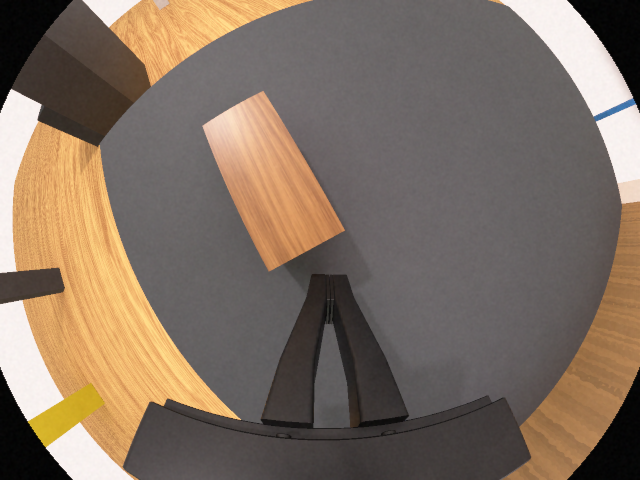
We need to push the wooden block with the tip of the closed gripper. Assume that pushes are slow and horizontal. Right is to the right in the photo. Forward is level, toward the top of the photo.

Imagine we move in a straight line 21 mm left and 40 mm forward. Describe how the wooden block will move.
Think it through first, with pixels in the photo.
The push goes from [328, 286] to [297, 228].
In the photo, it goes mostly up.
The center of mass is at [270, 179].
The push's line passes through the center of mass.
Pushing up, through the center of mass, slides it with almost no turn.
Answer: It slides along with almost no turn.

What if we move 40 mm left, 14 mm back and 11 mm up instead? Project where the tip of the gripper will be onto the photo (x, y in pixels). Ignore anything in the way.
[267, 310]

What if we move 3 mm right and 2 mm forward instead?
[333, 283]
